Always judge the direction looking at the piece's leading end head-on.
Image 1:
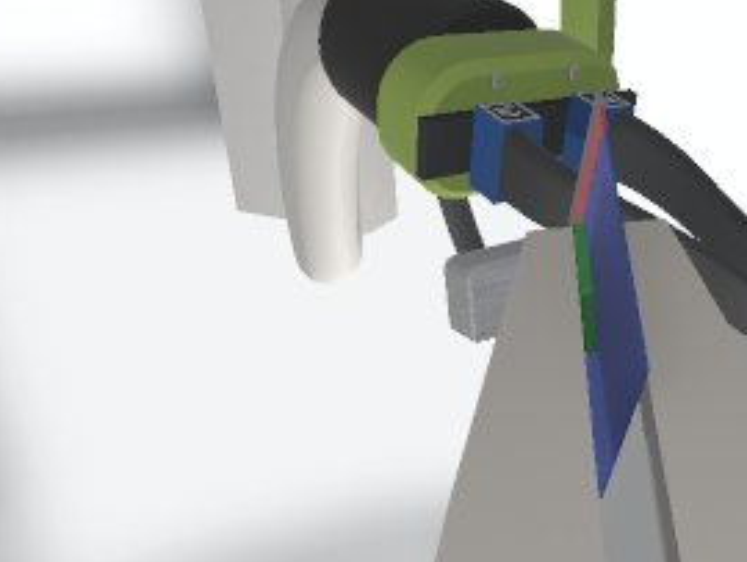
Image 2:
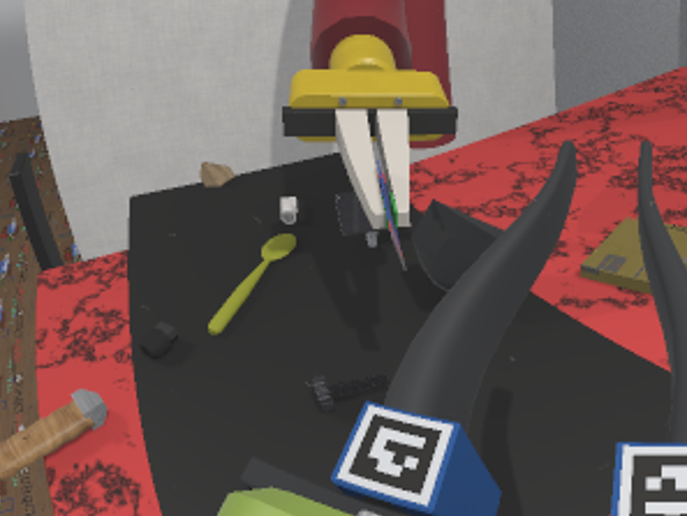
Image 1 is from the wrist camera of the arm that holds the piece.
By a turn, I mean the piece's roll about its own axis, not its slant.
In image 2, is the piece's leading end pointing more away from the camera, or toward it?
Toward
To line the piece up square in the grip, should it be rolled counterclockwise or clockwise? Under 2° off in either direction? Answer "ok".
Clockwise
